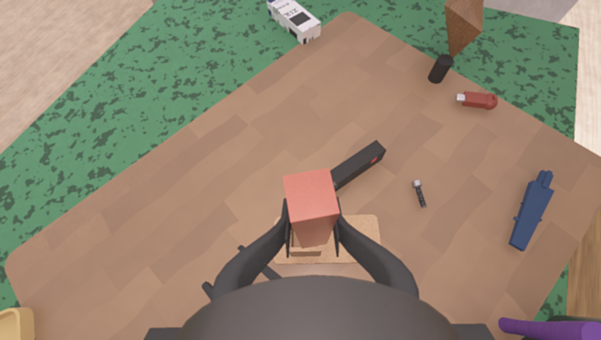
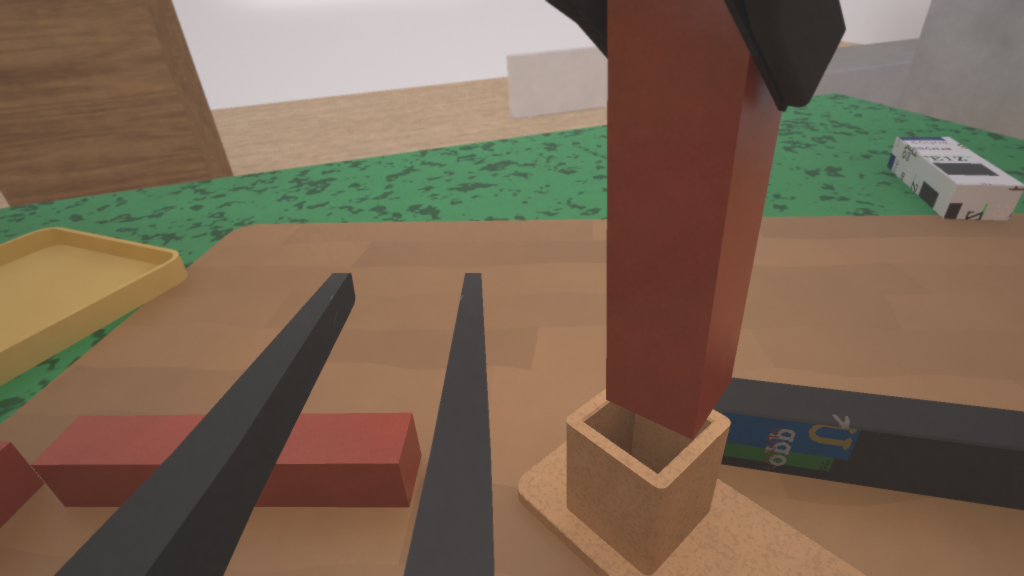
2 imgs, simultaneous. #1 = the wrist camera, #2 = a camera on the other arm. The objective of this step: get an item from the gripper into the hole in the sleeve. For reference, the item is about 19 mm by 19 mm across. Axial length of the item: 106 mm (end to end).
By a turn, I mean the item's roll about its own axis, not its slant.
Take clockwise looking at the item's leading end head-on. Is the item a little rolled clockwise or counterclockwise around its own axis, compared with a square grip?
Clockwise

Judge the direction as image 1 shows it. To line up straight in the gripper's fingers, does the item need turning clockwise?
Yes

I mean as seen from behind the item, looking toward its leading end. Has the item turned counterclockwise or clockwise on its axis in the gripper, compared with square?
Counterclockwise

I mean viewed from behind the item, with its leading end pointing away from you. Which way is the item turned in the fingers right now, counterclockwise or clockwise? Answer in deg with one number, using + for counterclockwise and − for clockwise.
9.4
